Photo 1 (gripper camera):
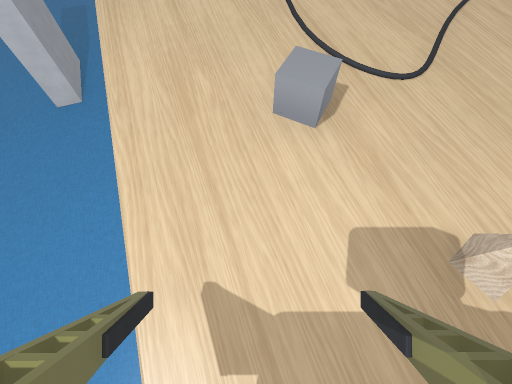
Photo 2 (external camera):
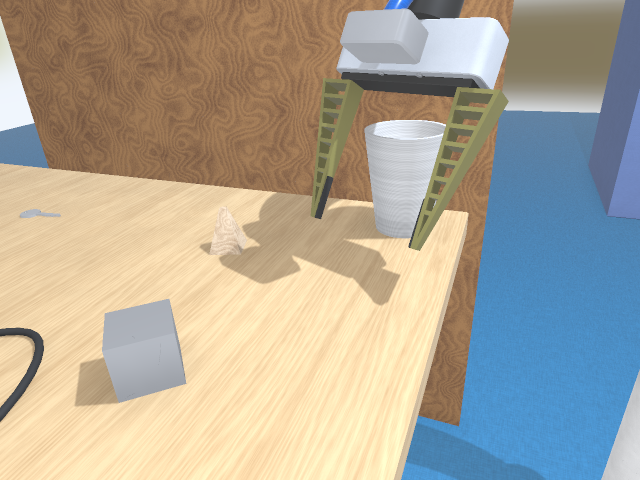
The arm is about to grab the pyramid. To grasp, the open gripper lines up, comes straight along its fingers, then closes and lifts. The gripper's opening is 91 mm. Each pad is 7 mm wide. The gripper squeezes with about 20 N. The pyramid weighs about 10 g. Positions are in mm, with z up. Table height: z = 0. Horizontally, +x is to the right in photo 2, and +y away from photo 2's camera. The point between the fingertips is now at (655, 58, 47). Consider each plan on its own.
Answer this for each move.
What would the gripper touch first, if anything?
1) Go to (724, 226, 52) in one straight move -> The cup
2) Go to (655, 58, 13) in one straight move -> Nothing
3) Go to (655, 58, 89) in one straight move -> Nothing
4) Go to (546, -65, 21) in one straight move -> The solid steel cube
